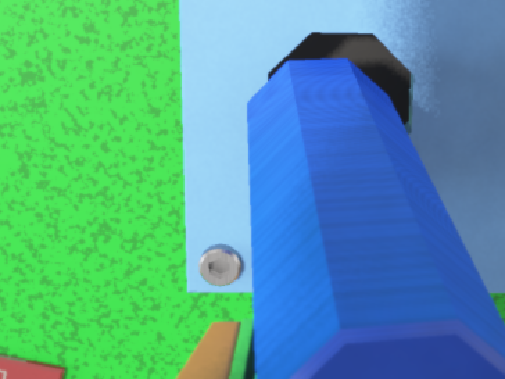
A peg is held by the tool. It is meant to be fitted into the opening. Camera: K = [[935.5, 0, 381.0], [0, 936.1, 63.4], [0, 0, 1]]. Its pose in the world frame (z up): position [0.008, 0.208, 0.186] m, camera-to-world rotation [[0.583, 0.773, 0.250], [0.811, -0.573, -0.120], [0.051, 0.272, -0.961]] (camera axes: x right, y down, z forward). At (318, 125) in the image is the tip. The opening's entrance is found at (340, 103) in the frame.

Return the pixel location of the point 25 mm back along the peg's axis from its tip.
(335, 192)
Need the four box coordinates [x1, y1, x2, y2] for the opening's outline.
[267, 32, 413, 170]
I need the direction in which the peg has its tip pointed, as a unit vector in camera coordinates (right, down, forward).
[-0.15, -0.27, 0.95]
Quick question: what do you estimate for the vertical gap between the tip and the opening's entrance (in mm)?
2.5
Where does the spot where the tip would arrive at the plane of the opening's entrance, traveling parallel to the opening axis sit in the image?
(318, 120)
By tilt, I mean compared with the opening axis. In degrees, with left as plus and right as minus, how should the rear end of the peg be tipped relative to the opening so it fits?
+5.6°
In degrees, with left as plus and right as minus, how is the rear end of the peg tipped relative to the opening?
-5.6°
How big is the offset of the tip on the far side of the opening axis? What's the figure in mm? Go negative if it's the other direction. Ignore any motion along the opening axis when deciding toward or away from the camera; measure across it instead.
2.8
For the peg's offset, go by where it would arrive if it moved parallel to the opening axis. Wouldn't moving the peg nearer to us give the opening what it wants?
Yes
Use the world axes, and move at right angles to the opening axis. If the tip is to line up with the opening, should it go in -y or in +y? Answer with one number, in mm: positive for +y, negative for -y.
4.3
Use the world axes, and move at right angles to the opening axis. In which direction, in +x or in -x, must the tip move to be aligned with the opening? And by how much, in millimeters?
0.2 mm -x
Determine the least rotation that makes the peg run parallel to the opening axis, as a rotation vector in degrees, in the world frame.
[4, -3, 0]
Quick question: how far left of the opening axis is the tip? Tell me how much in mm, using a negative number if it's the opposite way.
3.3
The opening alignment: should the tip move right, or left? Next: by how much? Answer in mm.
3.3 mm right
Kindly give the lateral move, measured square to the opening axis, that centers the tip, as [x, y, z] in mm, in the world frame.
[-0.2, 4.3, 0.0]
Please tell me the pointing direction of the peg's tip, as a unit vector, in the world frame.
[-0.06, -0.08, -1.00]
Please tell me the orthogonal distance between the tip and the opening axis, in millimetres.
4.4
